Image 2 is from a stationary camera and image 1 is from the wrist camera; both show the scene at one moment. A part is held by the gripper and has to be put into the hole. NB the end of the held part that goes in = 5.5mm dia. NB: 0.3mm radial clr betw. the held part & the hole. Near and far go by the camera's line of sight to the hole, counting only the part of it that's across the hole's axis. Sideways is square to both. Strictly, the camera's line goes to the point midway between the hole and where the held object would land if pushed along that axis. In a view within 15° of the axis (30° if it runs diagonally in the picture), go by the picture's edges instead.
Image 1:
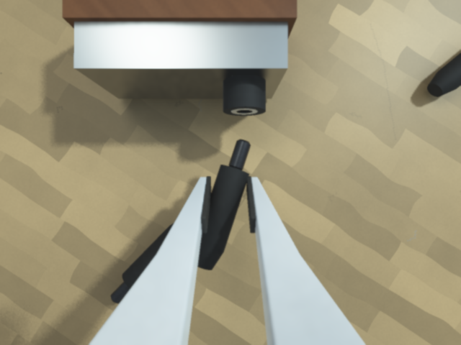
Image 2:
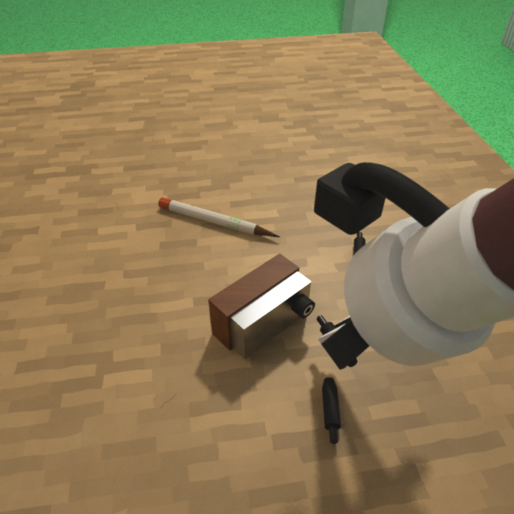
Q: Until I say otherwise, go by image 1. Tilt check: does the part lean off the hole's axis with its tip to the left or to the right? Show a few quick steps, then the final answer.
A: Tip at (244, 141)
30 mm back along its center line: (218, 219)
If it were straight, that would be at (244, 223)
The difference has a component of 25.9 px to the left
At about 2.78 px/mm, that's 25.9 / 2.78 = 9.3 mm
Its rear end leans asin(9.3 / 30) = 18° that way, so its tip points to the right
=> Right
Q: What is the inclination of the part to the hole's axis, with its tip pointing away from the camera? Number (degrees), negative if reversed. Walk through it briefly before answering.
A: If it were straight, the part would be seen about 83° from end-on
It's seen about 79° from end-on
Its rear end leans 83 - 79 = 4° nearer to the camera, so its tip points further from the camera
=> +4
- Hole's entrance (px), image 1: (244, 111)
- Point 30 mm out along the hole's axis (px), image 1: (244, 192)
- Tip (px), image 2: (319, 317)
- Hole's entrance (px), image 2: (308, 310)
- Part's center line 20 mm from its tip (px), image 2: (332, 335)
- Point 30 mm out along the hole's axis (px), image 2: (337, 333)
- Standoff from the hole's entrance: 11.1 mm
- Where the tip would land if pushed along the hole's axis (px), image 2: (308, 308)
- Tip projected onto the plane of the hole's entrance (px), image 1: (244, 110)
